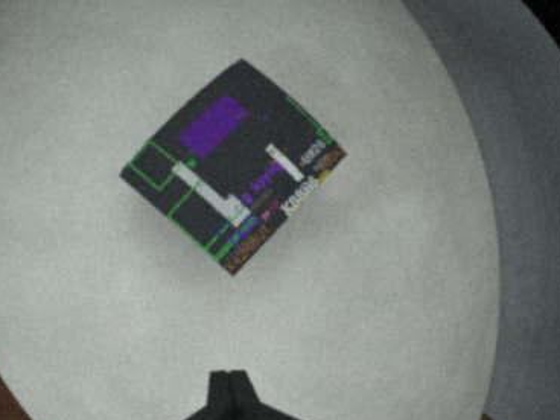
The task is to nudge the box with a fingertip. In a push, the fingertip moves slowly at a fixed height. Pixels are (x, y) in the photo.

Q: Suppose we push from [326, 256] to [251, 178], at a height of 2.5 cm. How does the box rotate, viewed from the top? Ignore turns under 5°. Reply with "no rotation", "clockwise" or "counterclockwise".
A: no rotation
